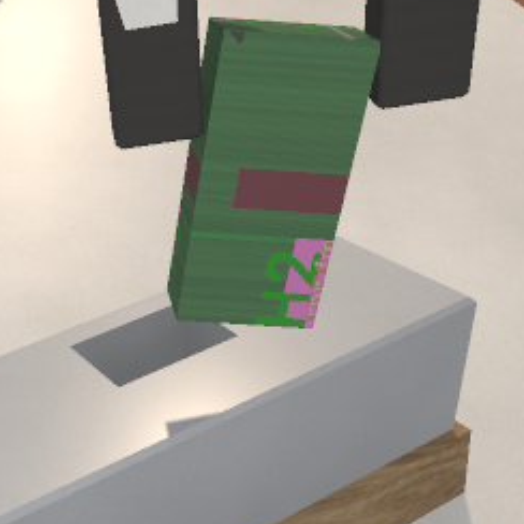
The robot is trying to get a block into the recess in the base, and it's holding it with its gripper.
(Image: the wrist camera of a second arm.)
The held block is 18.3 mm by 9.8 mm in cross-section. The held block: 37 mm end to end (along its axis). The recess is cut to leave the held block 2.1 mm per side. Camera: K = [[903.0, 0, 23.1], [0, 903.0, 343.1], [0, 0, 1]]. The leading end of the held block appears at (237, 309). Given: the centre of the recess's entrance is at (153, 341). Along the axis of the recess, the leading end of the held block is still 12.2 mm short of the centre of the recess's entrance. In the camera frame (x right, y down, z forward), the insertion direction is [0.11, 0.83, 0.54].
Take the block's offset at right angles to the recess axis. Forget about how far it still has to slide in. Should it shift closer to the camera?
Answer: No

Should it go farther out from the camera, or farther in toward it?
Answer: Farther out from the camera, 11 mm.

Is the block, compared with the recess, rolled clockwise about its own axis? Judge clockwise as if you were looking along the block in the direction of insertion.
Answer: Yes

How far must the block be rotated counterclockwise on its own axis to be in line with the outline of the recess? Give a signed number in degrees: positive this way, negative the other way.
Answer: 29.2

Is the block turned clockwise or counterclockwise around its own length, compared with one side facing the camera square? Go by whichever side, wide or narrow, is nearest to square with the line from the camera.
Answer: Counterclockwise

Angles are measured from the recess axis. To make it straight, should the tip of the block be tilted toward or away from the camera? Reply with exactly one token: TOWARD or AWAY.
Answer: AWAY

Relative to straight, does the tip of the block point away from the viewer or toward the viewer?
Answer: toward

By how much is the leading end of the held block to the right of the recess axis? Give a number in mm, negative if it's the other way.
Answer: 12

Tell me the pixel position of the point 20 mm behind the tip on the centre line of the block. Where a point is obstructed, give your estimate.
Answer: (264, 168)

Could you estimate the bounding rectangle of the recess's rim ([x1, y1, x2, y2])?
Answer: [69, 300, 238, 387]

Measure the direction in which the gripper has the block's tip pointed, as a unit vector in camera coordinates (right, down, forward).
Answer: [-0.07, 0.88, 0.47]

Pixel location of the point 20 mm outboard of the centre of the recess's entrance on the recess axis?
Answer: (148, 226)

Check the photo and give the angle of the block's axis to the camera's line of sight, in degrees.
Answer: 66.1

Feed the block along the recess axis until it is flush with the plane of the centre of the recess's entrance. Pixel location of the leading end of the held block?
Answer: (235, 380)
